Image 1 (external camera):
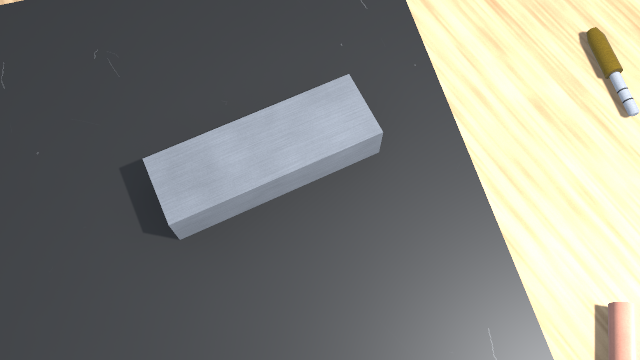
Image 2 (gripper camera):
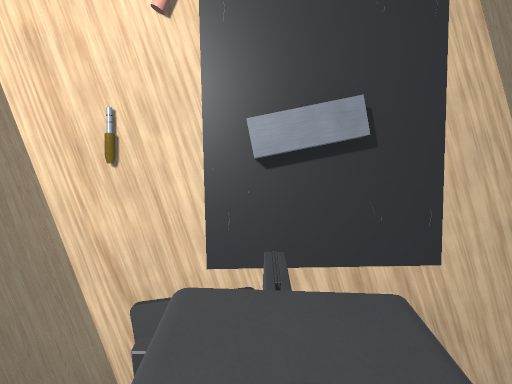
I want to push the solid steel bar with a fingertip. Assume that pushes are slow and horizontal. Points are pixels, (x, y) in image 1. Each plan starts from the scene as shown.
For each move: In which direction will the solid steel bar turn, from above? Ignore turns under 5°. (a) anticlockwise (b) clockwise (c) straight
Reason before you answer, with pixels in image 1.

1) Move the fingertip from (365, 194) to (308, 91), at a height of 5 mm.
Center of mass: (266, 155)
Looking along the push, its line passes 42 mm right of the center of mass.
Pushing on the right turns it counterclockwise.
Answer: a

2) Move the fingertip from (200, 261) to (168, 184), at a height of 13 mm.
Center of mass: (266, 155)
Looking along the push, its line passes 57 mm left of the center of mass.
Pushing on the left turns it clockwise.
Answer: b

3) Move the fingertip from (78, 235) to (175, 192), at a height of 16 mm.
Center of mass: (266, 155)
The line of the push goes through the center of mass.
That leaves almost no lever to turn it.
Answer: c

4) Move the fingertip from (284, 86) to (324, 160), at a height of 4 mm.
Center of mass: (266, 155)
Looking along the push, its line passes 30 mm left of the center of mass.
Pushing on the left turns it clockwise.
Answer: b

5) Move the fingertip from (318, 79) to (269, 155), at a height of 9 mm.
Center of mass: (266, 155)
The line of the push goes through the center of mass.
The fingertip meets that side 55° from head-on, so it slides along it, and the force ends up left of the center of mass.
That turns it clockwise.
Answer: b

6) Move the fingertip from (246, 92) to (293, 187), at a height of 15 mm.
Center of mass: (266, 155)
Looking along the push, its line passes 6 mm left of the center of mass.
Pushing on the left turns it clockwise.
Answer: b
